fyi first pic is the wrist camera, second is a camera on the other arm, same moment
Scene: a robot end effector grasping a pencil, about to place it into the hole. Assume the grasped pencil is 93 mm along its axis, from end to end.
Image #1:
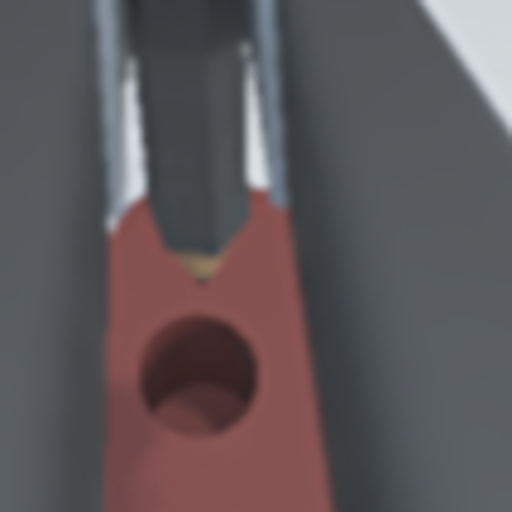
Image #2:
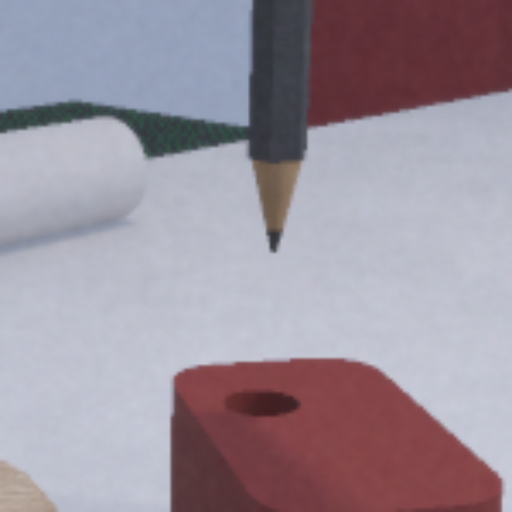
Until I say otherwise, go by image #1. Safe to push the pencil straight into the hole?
Yes. It's lined up and straight, so push it straight in.
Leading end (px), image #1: (202, 279)
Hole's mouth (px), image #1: (198, 374)
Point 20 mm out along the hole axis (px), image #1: (192, 296)
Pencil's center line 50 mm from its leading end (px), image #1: (185, 8)
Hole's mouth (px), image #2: (261, 403)
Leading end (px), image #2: (273, 251)
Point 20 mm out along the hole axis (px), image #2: (265, 283)
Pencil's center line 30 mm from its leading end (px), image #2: (280, 56)
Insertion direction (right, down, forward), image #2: [-0.02, 0.94, 0.33]
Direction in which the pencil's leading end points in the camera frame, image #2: [-0.02, 0.94, 0.33]
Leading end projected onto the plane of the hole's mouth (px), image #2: (268, 403)
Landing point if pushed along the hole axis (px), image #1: (208, 379)
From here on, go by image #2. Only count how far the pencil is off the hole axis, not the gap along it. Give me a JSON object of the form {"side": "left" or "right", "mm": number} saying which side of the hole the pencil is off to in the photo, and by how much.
{"side": "right", "mm": 1.2}
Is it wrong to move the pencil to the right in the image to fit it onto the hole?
Yes
